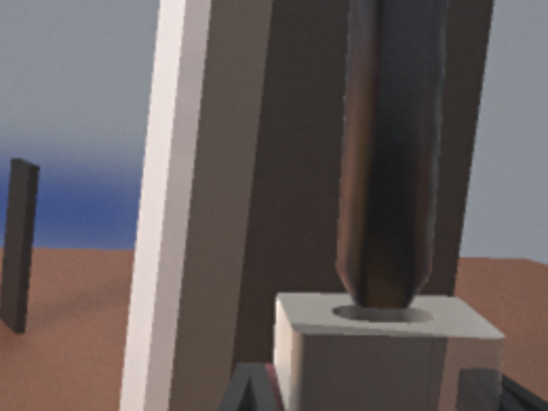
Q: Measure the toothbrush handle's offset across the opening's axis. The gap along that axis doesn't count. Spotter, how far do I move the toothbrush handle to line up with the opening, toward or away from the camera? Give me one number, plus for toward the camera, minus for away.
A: -11.9 mm
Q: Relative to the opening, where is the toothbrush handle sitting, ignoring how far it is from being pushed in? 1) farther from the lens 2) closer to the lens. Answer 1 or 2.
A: 2
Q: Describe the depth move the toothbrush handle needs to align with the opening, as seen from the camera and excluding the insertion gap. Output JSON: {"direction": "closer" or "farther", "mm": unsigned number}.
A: {"direction": "farther", "mm": 11.9}
